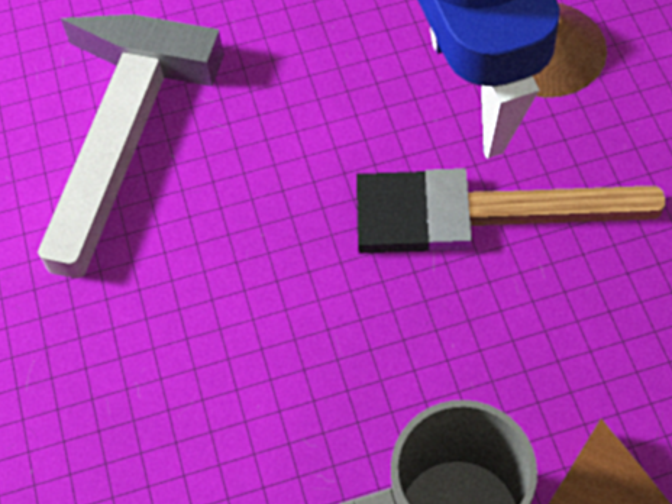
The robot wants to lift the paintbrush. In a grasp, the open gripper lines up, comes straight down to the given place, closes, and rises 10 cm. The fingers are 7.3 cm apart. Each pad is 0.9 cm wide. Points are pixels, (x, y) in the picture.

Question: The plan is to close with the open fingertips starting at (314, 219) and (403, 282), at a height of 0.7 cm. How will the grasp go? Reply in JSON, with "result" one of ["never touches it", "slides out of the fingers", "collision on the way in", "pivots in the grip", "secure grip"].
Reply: {"result": "slides out of the fingers"}
